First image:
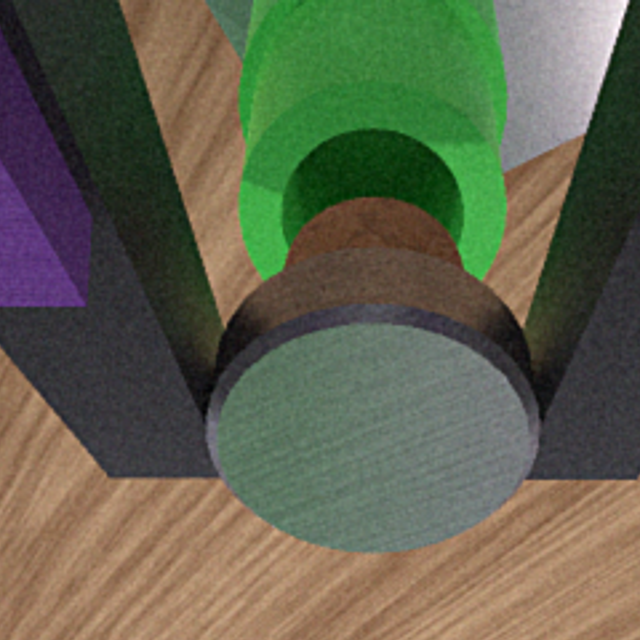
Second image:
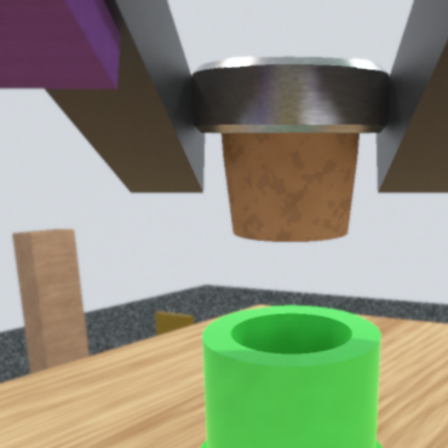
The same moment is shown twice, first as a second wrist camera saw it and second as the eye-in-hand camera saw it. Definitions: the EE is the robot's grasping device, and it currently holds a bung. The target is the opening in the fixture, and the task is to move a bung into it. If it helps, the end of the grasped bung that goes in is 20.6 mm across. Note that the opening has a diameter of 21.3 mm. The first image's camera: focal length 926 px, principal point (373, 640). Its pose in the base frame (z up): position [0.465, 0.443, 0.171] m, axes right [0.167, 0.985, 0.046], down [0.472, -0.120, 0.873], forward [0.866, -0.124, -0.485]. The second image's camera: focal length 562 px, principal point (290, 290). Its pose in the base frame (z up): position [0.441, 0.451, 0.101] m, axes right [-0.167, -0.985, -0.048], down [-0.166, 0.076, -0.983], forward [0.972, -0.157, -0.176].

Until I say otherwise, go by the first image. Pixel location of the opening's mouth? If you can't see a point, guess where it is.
(372, 221)

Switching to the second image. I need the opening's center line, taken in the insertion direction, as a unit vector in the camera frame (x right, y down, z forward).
[0.00, 0.96, 0.26]

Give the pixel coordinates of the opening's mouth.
(291, 331)

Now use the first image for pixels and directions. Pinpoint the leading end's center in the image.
(373, 283)

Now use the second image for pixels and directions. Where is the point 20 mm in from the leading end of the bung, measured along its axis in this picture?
(290, 99)

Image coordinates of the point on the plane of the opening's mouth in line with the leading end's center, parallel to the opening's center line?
(290, 340)

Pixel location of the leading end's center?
(290, 231)

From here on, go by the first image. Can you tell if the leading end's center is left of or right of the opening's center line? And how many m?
0.000 m

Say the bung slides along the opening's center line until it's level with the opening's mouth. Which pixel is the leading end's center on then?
(374, 183)

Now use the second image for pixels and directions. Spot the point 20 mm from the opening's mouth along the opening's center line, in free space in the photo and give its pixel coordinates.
(291, 217)

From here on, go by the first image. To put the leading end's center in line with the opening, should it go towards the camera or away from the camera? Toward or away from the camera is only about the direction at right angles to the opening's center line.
Away

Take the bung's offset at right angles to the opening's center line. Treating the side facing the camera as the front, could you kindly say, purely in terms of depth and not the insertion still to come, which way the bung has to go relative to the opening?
Toward the back

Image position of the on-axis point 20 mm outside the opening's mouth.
(371, 331)

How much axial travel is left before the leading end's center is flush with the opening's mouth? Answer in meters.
0.018 m
